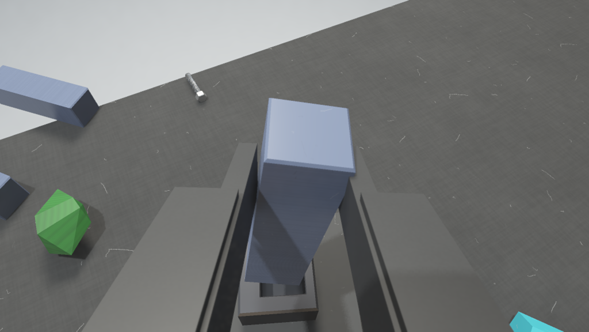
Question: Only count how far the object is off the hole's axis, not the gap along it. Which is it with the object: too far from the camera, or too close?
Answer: Too close to the camera, 5.7 mm.
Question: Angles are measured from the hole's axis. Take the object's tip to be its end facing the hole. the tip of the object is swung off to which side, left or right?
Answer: left
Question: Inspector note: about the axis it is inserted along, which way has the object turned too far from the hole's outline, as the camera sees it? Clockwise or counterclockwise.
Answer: clockwise
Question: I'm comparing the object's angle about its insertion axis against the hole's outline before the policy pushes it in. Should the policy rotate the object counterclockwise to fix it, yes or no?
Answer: Yes.
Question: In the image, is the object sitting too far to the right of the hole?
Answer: No
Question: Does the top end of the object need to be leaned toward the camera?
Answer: Yes
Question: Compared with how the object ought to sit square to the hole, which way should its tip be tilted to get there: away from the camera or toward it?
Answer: Away from the camera
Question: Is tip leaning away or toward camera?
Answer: toward
